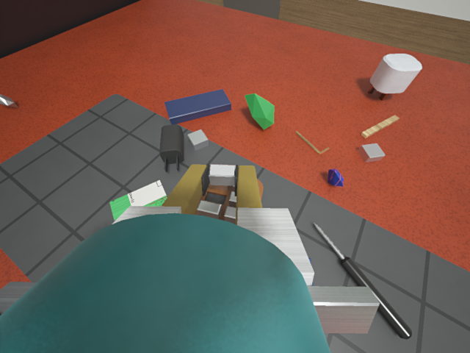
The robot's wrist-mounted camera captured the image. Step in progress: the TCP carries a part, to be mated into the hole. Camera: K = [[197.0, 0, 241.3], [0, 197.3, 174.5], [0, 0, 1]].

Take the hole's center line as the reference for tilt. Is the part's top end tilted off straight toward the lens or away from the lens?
Toward the lens, 8 degrees.
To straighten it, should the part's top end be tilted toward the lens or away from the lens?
Away from the lens, 8 degrees.
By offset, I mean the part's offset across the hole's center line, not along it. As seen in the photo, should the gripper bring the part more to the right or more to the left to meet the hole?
It should bring it more to the left.
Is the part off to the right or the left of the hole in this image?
The right
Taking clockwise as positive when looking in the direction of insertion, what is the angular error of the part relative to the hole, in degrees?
-13°
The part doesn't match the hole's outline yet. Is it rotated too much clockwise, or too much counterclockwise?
It's rotated too much counterclockwise.
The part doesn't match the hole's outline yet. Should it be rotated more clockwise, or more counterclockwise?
It should be rotated more clockwise.
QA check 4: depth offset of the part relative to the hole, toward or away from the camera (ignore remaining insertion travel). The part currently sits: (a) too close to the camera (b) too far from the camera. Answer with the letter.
a
